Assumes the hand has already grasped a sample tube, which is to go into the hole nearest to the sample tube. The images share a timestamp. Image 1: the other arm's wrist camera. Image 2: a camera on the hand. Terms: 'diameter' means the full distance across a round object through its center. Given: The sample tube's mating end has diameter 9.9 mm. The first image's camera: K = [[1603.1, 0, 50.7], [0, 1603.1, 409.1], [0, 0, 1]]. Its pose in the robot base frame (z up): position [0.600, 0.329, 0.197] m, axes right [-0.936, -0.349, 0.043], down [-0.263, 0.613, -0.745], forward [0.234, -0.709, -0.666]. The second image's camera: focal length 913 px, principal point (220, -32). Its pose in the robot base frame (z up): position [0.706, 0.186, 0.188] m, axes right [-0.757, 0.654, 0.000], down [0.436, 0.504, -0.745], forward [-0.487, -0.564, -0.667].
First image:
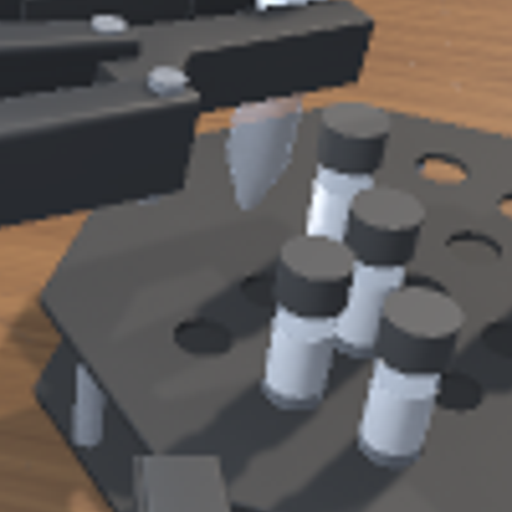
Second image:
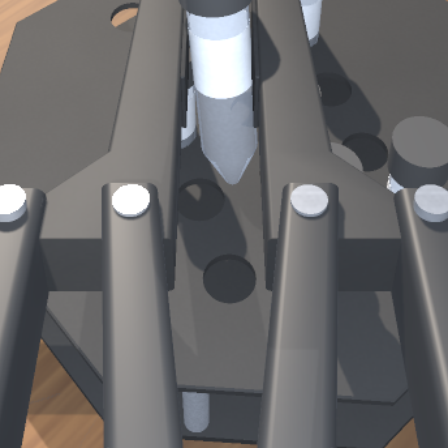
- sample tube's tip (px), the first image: (246, 206)
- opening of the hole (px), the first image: (203, 337)
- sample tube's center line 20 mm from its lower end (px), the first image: (271, 92)
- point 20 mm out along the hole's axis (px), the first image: (216, 243)
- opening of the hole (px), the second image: (229, 278)
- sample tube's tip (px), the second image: (232, 179)
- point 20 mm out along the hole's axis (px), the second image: (230, 221)
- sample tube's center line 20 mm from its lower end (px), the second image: (225, 96)
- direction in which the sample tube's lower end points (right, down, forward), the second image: [0.07, 0.83, 0.55]
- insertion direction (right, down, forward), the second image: [0.00, 0.75, 0.67]
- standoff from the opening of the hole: 26 mm
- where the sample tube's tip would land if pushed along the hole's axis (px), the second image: (231, 256)
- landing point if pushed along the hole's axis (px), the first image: (227, 331)
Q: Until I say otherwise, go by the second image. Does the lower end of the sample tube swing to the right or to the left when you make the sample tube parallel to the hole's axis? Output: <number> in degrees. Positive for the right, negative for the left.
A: -4
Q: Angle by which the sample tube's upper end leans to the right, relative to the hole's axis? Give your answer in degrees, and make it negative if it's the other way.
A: -4
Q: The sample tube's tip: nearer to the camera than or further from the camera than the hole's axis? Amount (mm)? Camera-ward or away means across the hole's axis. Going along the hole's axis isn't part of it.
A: further, 5 mm
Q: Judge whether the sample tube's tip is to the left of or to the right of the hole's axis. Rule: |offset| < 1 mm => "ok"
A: ok
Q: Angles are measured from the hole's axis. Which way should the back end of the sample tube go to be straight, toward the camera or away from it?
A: Toward the camera, by 8°.
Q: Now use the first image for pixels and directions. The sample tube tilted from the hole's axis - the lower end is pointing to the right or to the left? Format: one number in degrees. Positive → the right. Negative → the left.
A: -4
